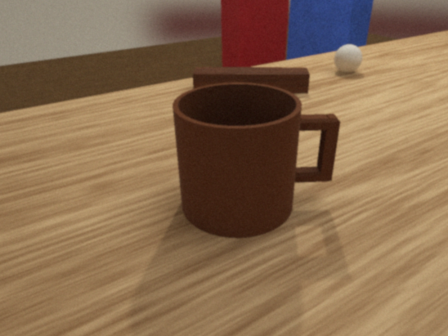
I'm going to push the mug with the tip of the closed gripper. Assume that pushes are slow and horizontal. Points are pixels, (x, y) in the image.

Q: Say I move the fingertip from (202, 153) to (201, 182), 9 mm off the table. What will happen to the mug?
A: It slides, and turns counterclockwise by about 30° (seen from above).
